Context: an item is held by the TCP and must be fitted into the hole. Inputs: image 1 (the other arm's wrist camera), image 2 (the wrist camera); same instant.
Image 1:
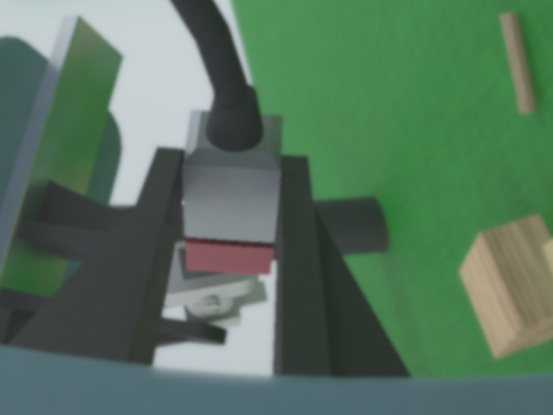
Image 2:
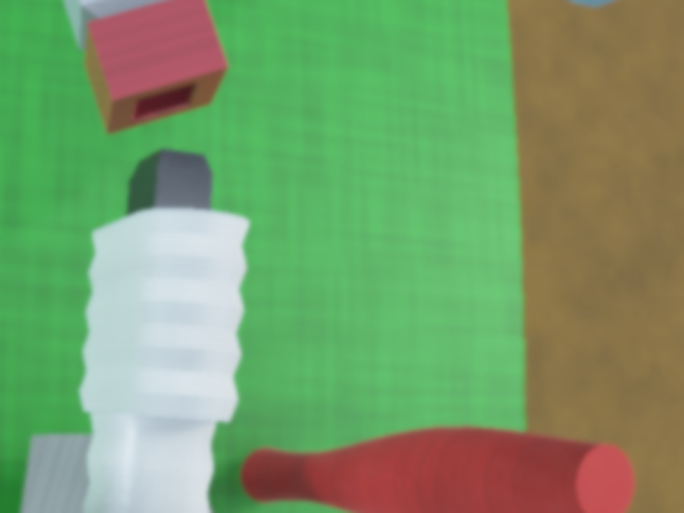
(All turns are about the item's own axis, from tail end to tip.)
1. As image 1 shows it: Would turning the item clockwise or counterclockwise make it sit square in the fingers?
clockwise

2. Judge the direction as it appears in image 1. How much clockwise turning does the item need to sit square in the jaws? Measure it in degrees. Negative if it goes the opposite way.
22

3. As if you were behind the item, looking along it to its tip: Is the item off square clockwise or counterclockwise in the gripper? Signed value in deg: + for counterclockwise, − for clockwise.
-22
